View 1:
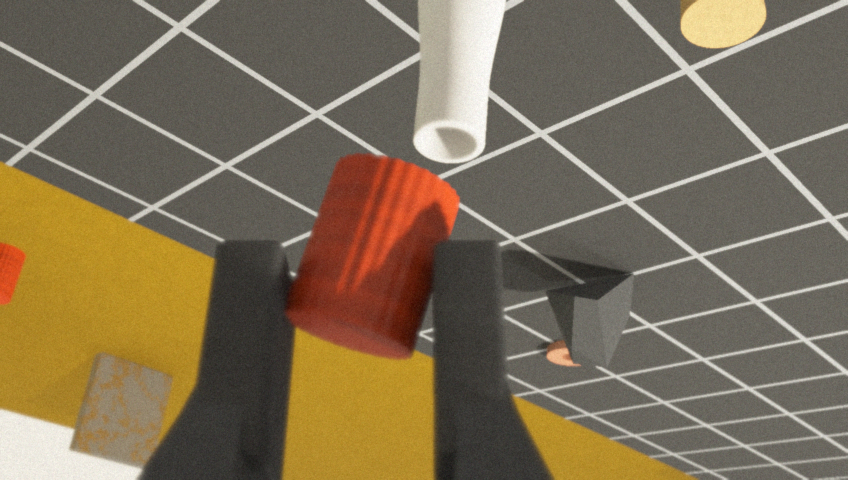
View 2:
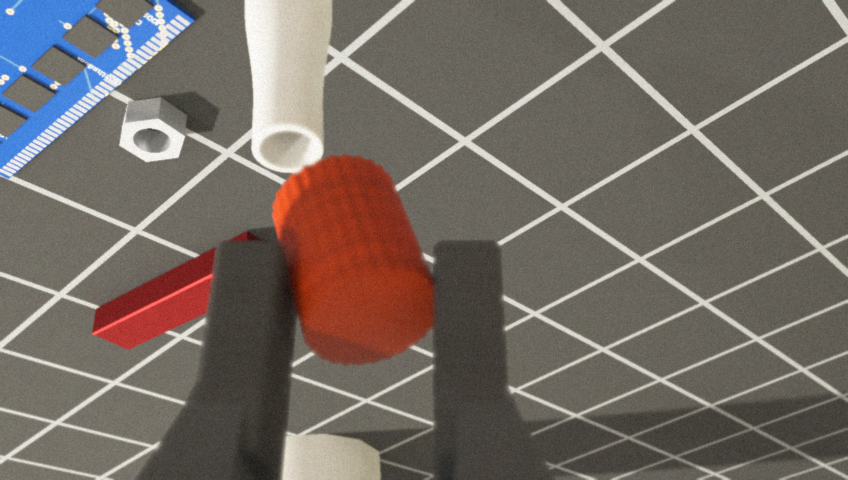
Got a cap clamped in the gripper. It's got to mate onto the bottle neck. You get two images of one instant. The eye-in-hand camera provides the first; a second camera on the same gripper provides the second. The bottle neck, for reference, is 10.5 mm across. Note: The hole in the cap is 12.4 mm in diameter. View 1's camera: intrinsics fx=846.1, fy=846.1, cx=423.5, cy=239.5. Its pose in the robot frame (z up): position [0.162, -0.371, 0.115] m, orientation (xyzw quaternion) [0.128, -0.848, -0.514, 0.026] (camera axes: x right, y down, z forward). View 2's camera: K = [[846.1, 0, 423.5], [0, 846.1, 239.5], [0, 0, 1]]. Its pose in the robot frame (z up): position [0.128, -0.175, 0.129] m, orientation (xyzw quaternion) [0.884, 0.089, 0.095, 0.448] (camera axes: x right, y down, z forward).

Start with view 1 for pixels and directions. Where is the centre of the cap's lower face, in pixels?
(397, 185)
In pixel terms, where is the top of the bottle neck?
(448, 143)
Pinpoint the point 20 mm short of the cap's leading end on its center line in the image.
(352, 318)
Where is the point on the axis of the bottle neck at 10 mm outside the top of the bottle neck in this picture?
(443, 201)
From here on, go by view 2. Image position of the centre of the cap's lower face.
(335, 204)
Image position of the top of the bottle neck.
(288, 149)
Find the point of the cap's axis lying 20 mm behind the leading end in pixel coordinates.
(368, 305)
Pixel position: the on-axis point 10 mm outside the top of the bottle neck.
(287, 202)
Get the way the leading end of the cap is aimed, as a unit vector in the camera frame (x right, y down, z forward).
[-0.29, -0.68, 0.67]
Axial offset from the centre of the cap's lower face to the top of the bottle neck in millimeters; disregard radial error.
9.2 mm
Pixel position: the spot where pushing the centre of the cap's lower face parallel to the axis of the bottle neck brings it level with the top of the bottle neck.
(333, 156)
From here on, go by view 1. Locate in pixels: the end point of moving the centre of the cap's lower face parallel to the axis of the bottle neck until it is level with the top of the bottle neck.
(404, 131)
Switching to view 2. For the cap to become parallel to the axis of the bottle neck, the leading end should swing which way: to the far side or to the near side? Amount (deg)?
near side, 10°
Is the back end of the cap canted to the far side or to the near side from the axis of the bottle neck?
near side
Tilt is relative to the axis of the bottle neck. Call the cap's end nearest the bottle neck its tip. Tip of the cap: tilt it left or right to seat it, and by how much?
Right by 11°
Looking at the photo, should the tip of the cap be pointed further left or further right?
It should be pointed further right.
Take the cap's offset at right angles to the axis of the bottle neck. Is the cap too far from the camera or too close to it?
Too far from the camera, by 1.5 mm.
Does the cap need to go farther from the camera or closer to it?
Closer to the camera, by 1.5 mm.
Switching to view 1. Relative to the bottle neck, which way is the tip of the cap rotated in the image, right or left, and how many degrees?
Right, 11 degrees
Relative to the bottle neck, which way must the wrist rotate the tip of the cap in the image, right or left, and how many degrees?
Left, 11 degrees
